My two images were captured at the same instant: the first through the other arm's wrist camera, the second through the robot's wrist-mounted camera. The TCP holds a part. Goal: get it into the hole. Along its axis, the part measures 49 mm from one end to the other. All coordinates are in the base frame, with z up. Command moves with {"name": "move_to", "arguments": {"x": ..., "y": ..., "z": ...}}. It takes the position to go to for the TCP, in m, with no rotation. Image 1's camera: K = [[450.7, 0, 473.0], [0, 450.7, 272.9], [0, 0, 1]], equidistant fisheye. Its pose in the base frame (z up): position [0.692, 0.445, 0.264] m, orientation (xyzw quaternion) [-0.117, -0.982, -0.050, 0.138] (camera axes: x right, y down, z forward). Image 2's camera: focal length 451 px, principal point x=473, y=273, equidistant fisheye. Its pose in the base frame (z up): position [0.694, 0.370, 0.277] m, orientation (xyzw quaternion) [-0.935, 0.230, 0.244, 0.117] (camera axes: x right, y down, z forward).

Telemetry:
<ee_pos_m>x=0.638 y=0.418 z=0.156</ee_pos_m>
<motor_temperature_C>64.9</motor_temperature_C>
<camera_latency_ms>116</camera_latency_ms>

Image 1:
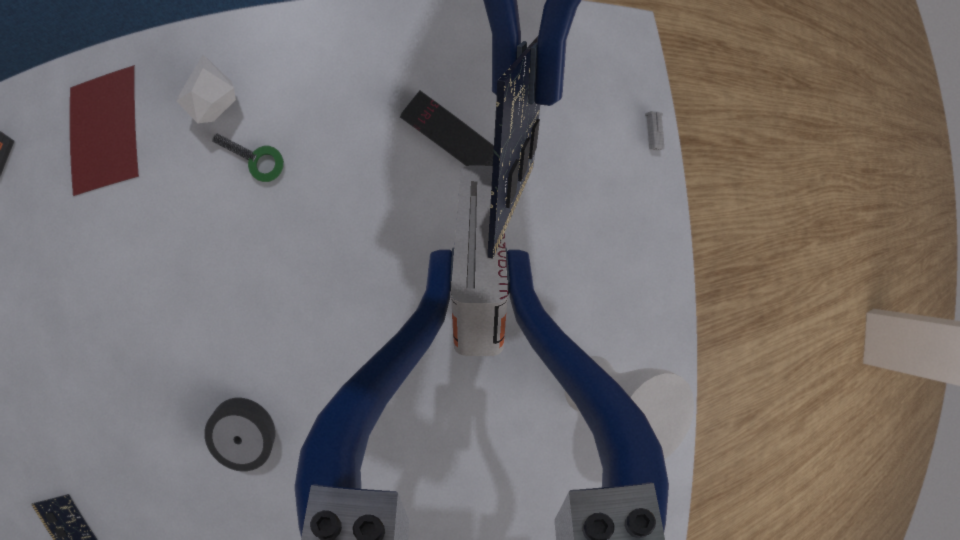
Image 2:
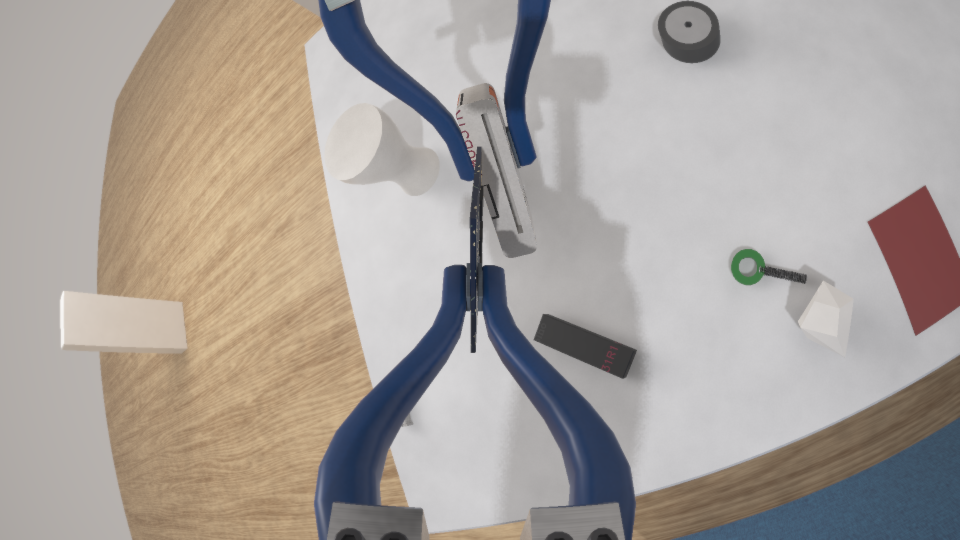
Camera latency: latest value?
116 ms

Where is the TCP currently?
x=0.638 y=0.418 z=0.156
